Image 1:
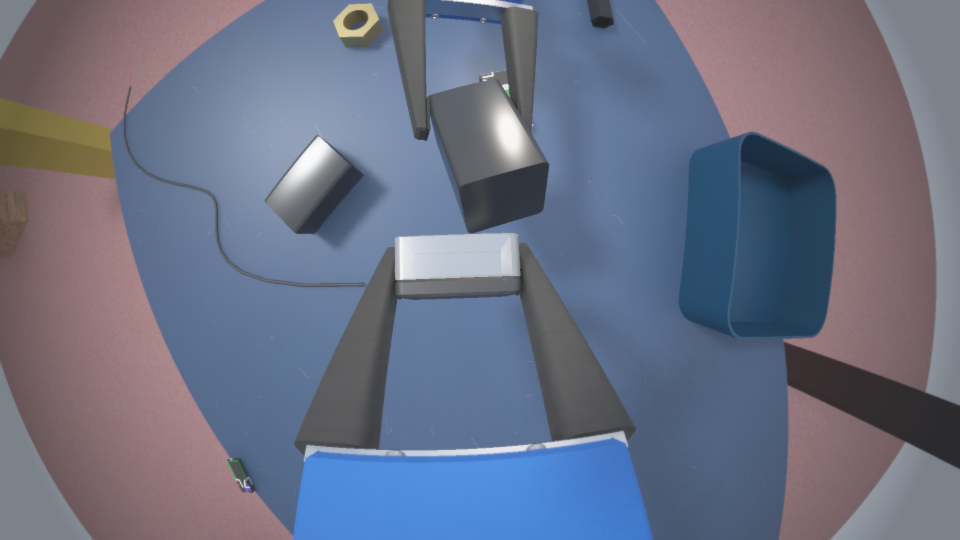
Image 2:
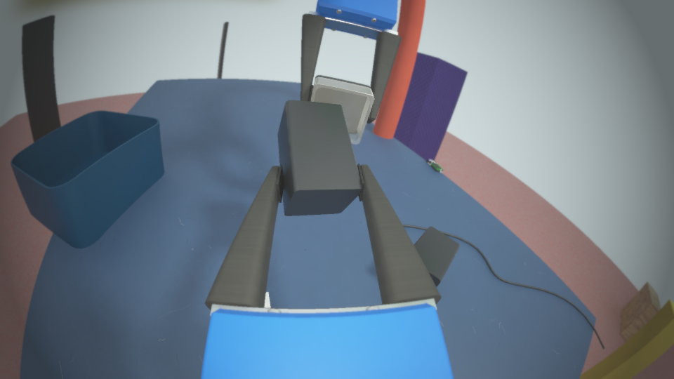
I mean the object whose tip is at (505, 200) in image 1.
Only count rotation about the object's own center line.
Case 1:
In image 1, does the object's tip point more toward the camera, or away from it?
Toward
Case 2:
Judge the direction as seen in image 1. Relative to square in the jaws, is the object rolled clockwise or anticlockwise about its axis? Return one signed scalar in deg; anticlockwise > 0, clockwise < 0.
17
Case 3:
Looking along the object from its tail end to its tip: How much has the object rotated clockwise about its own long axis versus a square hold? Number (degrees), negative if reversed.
17
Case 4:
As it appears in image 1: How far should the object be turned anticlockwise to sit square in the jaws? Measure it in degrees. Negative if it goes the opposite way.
-17
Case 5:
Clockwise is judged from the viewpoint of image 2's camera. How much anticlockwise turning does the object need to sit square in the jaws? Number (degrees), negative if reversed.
17
